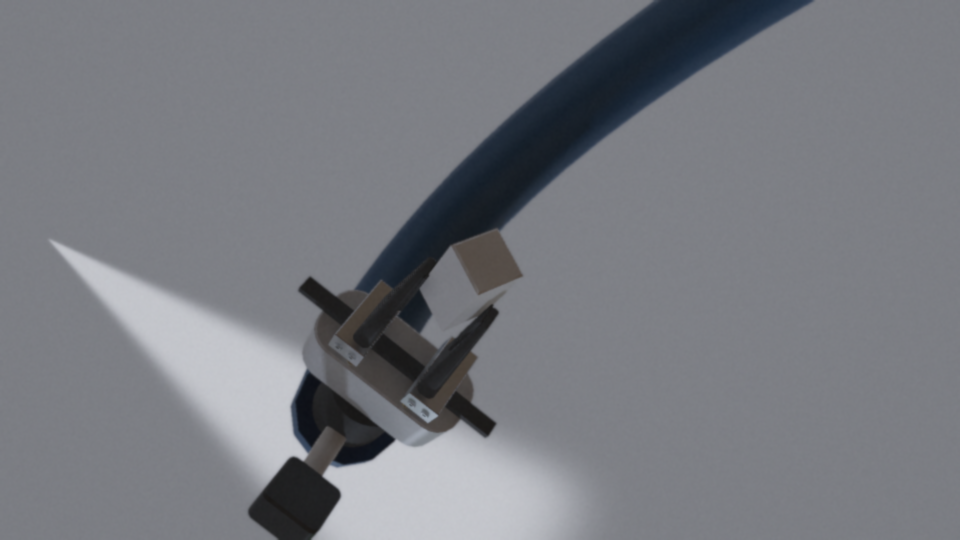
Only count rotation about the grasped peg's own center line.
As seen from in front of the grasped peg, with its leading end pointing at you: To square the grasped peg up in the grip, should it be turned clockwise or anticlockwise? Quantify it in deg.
Anticlockwise, 27°
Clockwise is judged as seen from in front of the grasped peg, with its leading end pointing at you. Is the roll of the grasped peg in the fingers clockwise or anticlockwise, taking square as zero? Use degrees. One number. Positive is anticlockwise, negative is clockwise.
-27
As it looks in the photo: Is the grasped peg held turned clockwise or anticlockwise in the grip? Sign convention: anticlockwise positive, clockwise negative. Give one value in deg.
-27
